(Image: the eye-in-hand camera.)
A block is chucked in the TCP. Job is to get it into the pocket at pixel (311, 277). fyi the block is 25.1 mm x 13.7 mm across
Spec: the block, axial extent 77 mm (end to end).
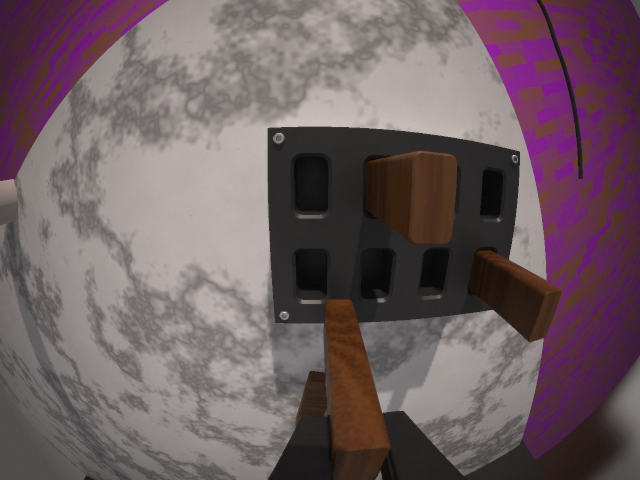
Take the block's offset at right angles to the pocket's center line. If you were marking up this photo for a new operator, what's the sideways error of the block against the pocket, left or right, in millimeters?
Right, 11.2 mm

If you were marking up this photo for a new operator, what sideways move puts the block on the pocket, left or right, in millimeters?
Left, 11.2 mm

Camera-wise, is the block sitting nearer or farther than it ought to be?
farther

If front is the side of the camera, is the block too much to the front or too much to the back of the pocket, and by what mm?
Too much to the back, 20.2 mm.
